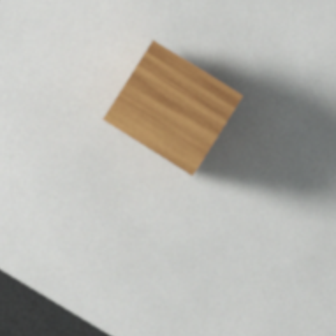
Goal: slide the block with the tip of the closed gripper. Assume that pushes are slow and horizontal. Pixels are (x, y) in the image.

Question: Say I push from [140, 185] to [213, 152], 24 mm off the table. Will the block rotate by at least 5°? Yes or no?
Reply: Yes
